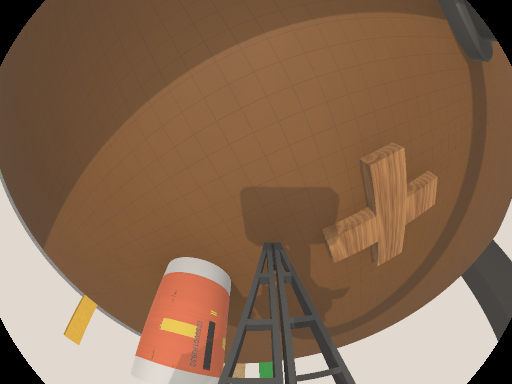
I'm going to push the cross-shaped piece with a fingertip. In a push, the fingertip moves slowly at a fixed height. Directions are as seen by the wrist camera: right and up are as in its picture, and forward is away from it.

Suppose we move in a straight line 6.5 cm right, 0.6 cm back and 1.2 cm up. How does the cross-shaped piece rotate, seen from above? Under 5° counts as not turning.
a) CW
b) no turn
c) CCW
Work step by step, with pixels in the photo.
The push goes from (272, 245) to (366, 224).
In the photo, it goes mostly right.
The center of mass is at (388, 216).
The push's line passes through the center of mass.
Pushing right, through the center of mass, slides it with almost no turn.
Answer: b

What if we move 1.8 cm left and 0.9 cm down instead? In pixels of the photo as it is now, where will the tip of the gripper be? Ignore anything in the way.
(244, 259)
